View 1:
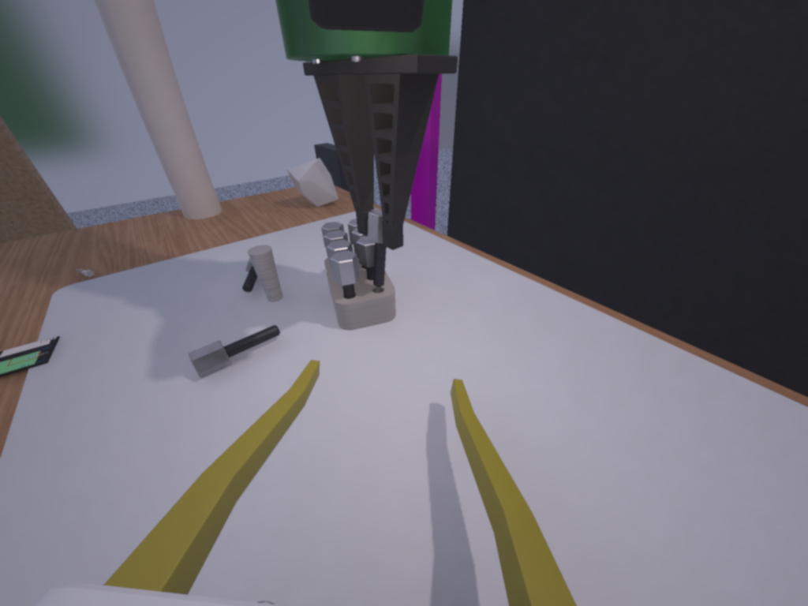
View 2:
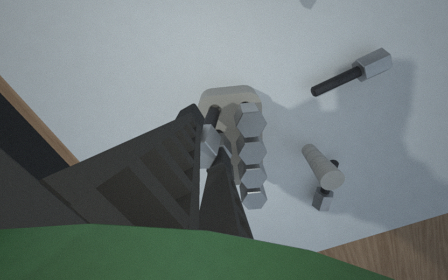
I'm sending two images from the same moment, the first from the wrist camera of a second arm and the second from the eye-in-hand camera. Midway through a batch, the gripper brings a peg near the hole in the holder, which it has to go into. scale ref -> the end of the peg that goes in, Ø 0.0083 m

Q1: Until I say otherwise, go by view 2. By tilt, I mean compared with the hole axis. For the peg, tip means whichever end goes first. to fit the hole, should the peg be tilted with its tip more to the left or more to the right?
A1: left
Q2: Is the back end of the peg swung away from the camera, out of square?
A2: Yes
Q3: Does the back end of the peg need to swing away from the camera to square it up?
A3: No
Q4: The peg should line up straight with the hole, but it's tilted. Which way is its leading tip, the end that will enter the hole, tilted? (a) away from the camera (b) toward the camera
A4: b
